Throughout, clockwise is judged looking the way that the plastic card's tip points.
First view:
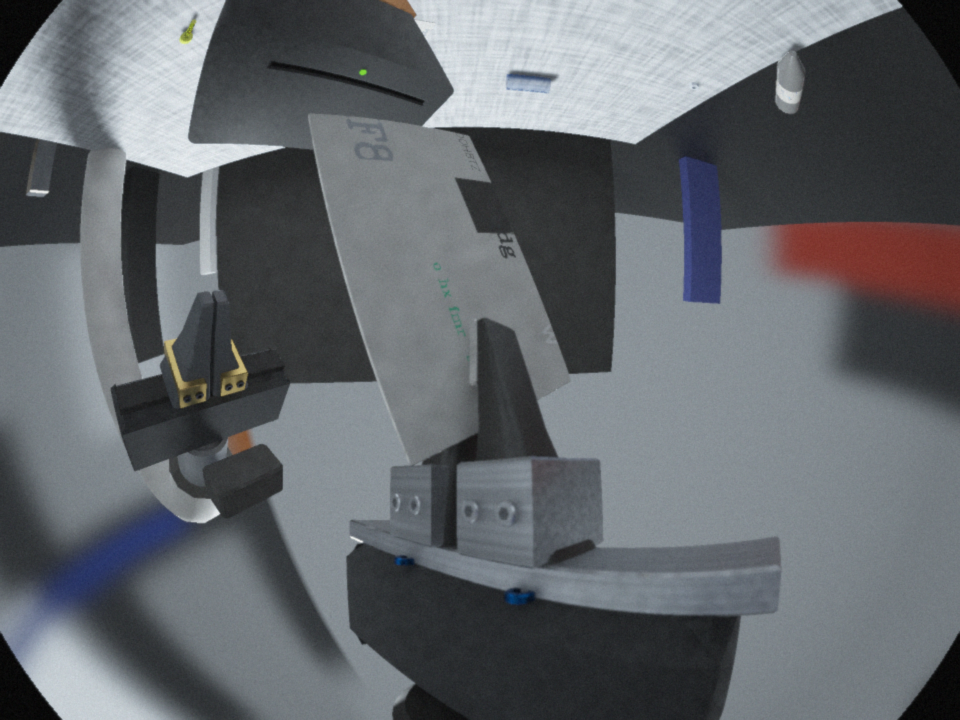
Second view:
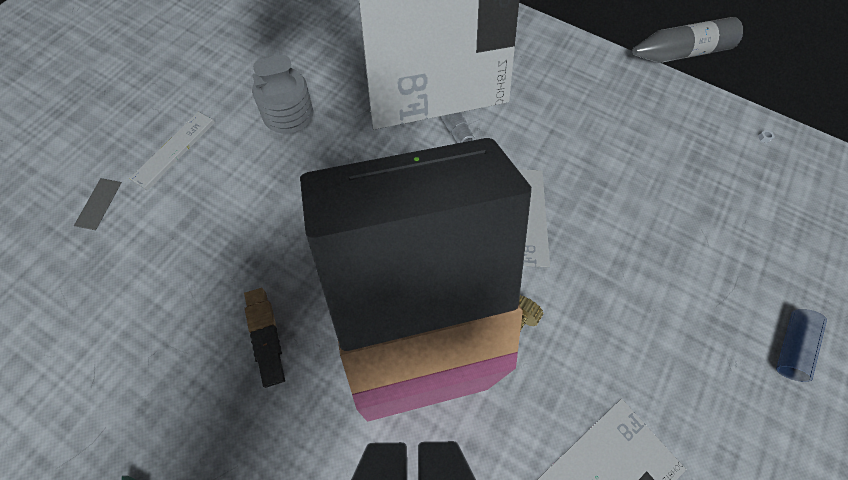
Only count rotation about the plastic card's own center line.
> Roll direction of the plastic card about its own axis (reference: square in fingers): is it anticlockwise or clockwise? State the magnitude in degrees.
6° anticlockwise
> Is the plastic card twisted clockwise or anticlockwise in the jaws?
anticlockwise
